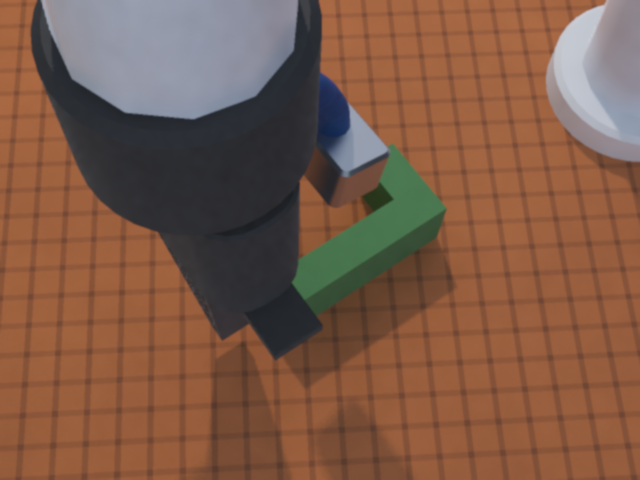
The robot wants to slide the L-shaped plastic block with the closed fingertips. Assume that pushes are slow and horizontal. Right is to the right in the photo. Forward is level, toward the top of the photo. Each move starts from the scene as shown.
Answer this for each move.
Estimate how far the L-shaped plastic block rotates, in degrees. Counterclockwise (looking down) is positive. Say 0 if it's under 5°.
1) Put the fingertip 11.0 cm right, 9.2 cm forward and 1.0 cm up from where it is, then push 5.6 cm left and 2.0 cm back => 27
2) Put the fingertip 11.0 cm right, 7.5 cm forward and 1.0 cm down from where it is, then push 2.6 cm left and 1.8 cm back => 0
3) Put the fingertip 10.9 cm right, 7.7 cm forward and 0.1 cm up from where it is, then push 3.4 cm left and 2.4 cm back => 0
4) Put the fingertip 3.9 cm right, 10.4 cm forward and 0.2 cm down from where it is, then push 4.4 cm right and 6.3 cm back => -40
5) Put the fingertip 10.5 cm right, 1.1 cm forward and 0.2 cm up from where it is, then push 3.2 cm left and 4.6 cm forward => 28
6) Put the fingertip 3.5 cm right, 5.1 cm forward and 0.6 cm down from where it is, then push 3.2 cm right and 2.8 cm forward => -9
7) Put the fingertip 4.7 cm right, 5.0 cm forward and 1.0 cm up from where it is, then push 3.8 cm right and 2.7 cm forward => -11
